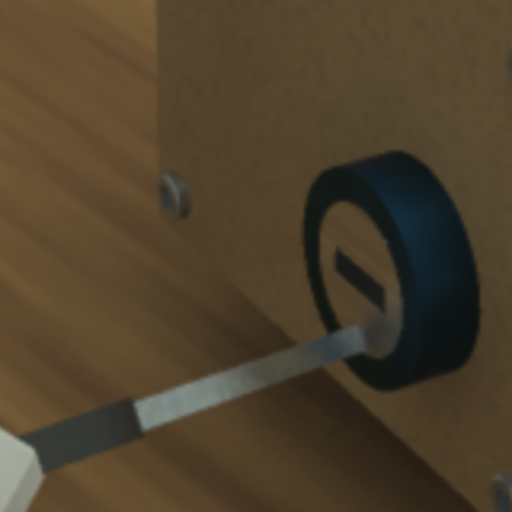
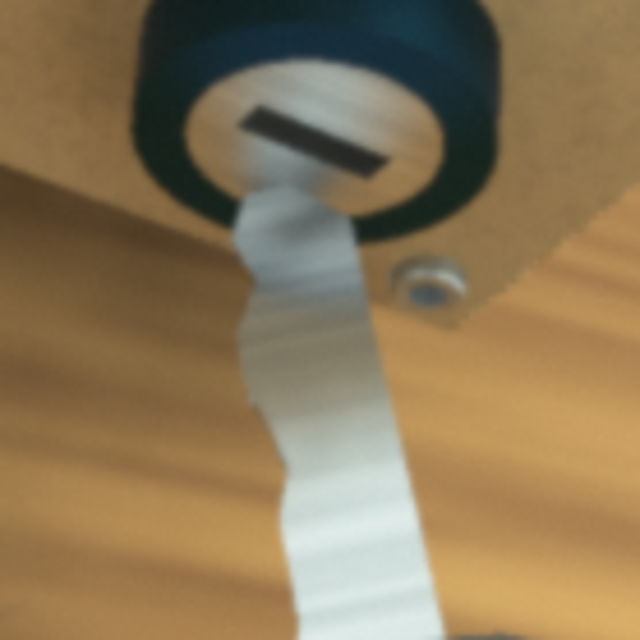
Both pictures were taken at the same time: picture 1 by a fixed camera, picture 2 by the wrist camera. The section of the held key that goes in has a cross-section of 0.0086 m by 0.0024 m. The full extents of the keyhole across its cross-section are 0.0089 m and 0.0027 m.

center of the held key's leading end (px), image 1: (357, 339)
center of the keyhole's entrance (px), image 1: (360, 279)
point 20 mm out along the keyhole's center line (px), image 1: (163, 339)
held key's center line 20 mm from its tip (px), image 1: (188, 398)
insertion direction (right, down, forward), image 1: [0.82, -0.18, 0.54]
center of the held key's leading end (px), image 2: (269, 201)
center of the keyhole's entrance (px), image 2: (314, 142)
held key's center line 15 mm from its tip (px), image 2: (315, 417)
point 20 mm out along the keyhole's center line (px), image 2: (293, 445)
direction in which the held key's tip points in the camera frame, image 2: [-0.19, -0.87, 0.45]
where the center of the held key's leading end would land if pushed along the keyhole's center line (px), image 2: (270, 194)
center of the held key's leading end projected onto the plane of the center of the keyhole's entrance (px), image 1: (361, 337)
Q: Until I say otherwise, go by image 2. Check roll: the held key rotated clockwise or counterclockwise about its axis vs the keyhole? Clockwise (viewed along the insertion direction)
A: counterclockwise
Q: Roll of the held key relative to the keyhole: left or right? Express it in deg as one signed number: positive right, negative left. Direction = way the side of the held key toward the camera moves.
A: -36.8
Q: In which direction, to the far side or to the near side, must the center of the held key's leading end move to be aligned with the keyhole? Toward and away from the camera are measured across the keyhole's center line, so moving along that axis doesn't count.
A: near side
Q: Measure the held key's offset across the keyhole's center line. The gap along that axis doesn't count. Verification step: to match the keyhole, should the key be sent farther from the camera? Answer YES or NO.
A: NO
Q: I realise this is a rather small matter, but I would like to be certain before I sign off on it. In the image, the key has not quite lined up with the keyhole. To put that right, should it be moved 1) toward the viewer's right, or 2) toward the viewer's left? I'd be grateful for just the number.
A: 1
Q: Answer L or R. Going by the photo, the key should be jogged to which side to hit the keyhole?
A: R
